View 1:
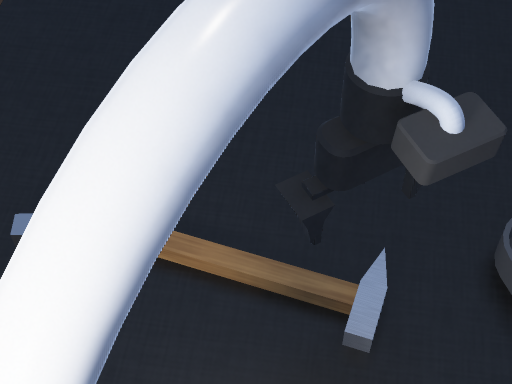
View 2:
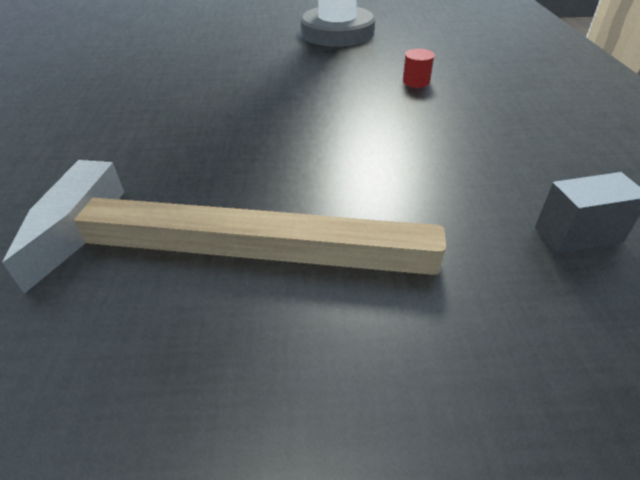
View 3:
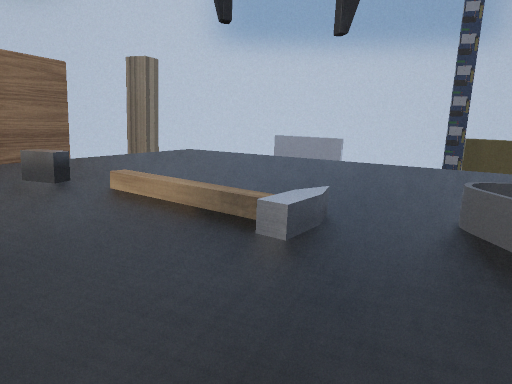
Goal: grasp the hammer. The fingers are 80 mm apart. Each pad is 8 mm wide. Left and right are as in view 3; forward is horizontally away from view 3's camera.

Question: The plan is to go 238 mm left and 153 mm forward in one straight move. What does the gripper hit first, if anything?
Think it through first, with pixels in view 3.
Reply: Path of the gripper's tip: (285, 28) to (62, 52)
Height above the table: 144 mm to 144 mm
Nothing is in the way.
Answer: Nothing
